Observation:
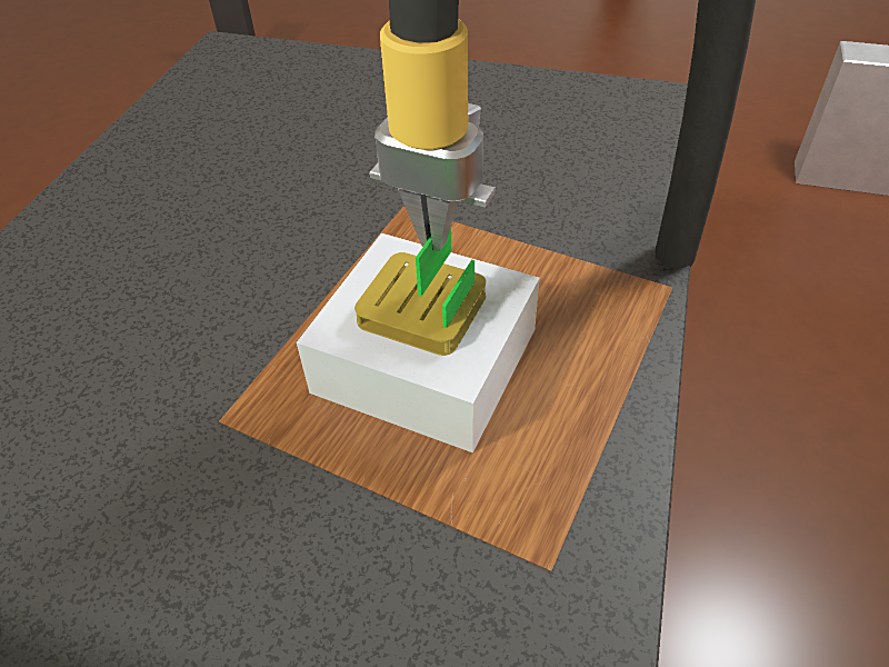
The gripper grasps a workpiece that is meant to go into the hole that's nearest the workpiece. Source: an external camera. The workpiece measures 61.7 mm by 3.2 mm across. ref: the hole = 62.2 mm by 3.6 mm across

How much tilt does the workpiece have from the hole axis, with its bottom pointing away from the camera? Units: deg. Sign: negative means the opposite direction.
0.0

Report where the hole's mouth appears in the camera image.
(436, 296)

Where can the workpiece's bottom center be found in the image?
(435, 272)

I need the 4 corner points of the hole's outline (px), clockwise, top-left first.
(449, 273), (452, 274), (423, 320), (419, 319)

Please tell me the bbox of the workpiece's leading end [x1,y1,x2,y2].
[418, 250, 451, 296]

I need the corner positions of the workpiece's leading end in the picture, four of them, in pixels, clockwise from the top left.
(448, 250), (451, 251), (421, 296), (418, 295)

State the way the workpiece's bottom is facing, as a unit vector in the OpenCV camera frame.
[0.03, 0.67, 0.74]

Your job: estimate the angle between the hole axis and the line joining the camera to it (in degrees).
45.4°

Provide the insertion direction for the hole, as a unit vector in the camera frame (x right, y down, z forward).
[0.03, 0.67, 0.74]

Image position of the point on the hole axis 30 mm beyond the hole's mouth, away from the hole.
(435, 271)

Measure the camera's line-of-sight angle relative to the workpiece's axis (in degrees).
47.2°

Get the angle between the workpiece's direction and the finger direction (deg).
0.3°

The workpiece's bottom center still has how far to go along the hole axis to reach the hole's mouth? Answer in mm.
28 mm

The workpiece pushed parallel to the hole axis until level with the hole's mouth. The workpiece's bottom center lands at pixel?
(436, 296)
